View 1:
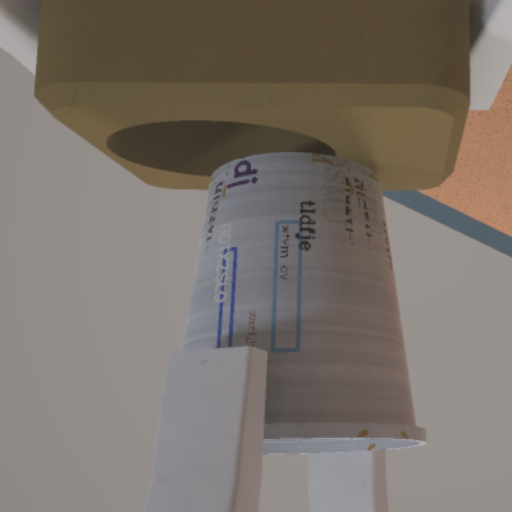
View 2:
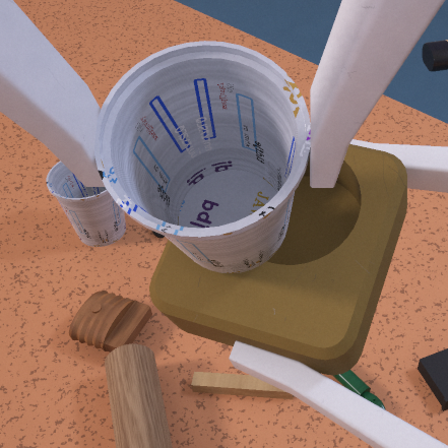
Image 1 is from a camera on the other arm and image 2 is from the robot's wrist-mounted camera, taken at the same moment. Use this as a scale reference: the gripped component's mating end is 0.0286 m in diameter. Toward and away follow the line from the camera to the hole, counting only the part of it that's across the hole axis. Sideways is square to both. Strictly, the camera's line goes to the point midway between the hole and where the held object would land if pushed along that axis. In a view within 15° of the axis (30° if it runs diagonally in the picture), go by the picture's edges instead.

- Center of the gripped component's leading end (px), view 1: [296, 185]
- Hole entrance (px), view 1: [224, 153]
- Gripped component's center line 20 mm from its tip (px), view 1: [295, 300]
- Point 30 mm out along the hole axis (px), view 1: [217, 347]
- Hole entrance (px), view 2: [293, 202]
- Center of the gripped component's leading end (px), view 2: [231, 219]
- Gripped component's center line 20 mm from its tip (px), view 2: [220, 186]
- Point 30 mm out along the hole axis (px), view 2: [270, 137]
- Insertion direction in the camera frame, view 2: [0.14, 0.33, 0.93]
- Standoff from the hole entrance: 2 mm
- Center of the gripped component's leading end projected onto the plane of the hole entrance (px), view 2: [233, 223]
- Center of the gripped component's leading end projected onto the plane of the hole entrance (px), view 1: [296, 172]

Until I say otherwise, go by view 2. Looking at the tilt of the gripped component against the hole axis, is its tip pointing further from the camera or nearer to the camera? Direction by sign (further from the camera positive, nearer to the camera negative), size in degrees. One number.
6.7

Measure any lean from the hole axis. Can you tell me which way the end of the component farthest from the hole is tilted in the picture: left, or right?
Right
